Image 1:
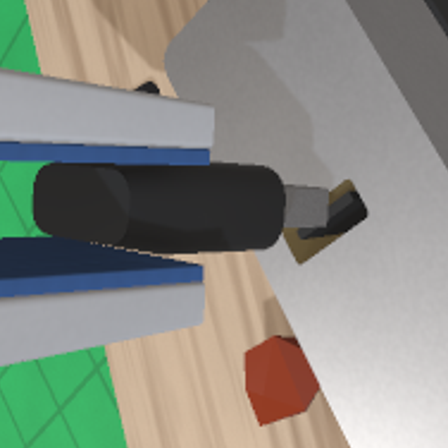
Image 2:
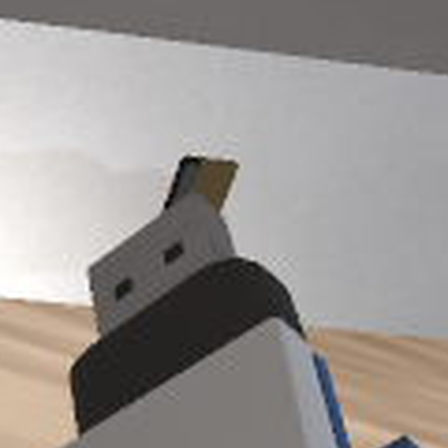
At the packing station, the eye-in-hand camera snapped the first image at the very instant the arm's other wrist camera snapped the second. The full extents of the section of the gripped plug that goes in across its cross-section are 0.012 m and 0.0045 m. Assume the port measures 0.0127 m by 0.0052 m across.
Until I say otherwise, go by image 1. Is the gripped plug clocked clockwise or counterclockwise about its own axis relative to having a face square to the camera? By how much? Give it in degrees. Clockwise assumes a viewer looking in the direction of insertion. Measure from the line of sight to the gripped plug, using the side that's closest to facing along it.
clockwise, 5 degrees
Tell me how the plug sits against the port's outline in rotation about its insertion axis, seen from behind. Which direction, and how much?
Clockwise, 36 degrees
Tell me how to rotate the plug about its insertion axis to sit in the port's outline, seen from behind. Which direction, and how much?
Counterclockwise, 36 degrees
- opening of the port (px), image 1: (323, 223)
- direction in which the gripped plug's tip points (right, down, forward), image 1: [0.74, 0.02, 0.67]
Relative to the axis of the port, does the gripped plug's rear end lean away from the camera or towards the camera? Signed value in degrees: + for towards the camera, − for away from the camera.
2
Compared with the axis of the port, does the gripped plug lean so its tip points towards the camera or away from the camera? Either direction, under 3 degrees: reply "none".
none
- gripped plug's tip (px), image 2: (155, 243)
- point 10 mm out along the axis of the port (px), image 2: (214, 294)
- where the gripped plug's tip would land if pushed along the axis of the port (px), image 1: (305, 201)
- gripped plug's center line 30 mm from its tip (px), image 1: (102, 202)
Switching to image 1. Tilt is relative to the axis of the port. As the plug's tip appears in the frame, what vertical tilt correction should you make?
Tip tilted up
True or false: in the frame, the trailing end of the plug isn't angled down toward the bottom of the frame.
True
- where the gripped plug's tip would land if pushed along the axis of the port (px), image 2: (148, 218)
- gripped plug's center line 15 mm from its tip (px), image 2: (184, 363)
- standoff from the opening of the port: 0.33 cm
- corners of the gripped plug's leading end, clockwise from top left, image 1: (251, 181), (330, 188), (328, 226), (248, 216)
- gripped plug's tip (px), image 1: (288, 203)
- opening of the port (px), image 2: (190, 214)
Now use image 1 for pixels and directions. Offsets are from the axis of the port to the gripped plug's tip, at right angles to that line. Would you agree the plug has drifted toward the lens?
No
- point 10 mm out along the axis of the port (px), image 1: (269, 230)
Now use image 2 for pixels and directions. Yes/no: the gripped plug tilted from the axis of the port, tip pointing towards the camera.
no
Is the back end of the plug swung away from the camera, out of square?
No
